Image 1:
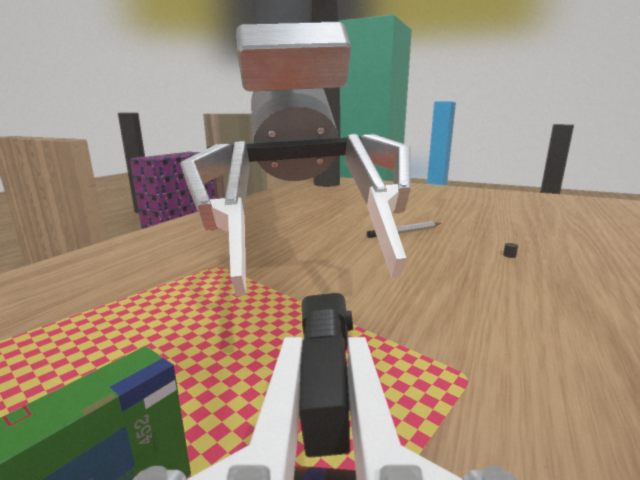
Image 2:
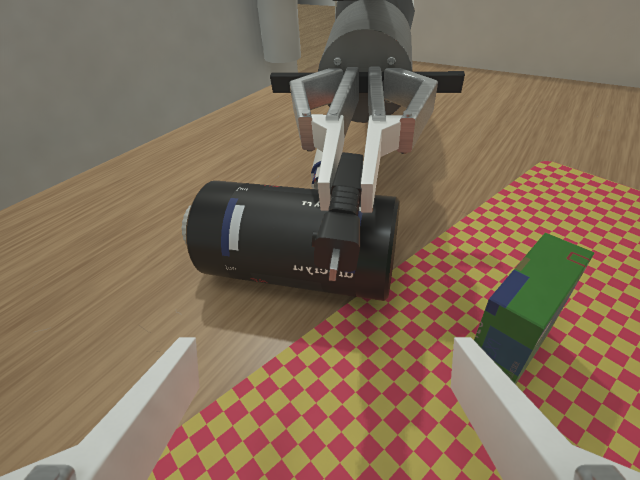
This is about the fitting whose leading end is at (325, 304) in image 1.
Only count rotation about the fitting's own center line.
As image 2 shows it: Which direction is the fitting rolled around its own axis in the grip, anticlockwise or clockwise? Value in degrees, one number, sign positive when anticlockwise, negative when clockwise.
-7

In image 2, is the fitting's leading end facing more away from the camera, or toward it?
toward
